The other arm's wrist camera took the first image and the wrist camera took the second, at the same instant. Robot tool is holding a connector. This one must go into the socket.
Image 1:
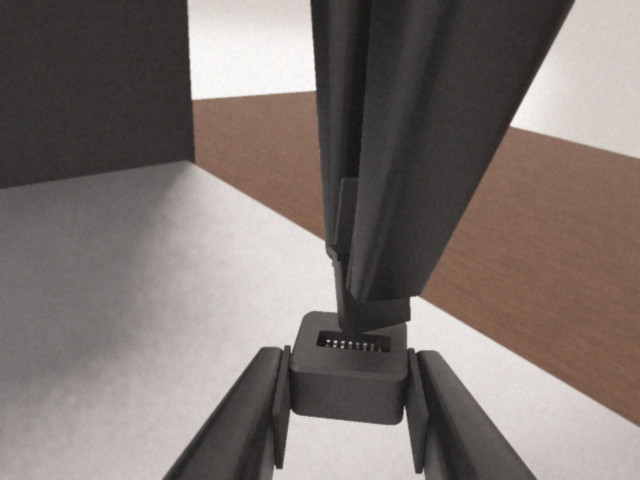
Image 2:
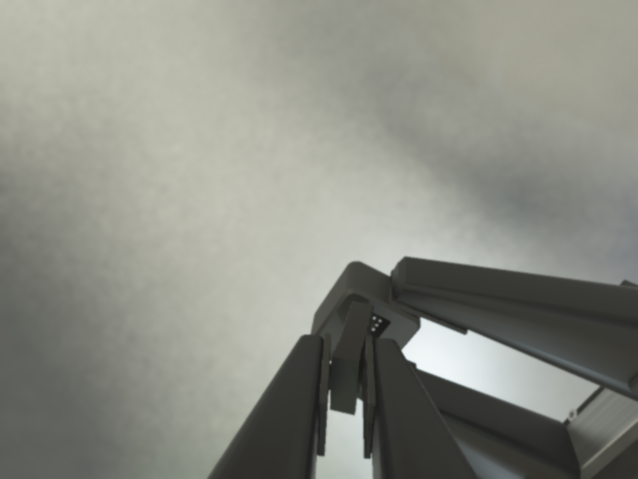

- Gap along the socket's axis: 0.3 cm
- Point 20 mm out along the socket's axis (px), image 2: (362, 386)
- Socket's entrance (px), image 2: (365, 337)
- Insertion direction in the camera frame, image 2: [0.11, -0.51, 0.85]
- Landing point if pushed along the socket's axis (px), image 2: (361, 320)
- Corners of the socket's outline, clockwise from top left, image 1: (319, 329), (391, 336), (390, 352), (315, 346)
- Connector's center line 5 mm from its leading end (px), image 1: (373, 307)

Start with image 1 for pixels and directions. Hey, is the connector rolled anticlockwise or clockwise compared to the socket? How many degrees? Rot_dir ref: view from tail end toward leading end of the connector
26 degrees anticlockwise

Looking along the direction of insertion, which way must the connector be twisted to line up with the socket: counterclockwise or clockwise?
clockwise
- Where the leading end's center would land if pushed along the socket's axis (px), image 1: (374, 332)
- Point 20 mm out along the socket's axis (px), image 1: (355, 276)
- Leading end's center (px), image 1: (374, 323)
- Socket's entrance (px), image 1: (353, 341)

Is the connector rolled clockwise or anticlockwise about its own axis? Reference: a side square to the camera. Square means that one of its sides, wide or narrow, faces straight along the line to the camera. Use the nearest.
Anticlockwise

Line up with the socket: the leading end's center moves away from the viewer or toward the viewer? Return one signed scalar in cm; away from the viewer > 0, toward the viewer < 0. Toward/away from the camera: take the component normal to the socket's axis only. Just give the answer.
-0.4
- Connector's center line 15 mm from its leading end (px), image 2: (350, 363)

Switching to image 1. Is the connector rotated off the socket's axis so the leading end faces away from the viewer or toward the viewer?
Toward

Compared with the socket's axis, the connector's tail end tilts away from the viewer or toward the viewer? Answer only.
Away
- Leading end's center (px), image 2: (361, 326)

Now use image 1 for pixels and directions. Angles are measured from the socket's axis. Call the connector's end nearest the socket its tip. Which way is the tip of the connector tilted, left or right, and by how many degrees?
Right, 5 degrees

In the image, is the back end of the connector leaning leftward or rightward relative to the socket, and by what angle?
Leftward, 5°
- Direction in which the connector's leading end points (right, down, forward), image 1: [0.08, 0.94, 0.33]

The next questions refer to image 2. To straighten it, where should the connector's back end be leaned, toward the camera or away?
It should be leaned toward the camera.

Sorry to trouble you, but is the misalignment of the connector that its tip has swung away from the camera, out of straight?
No
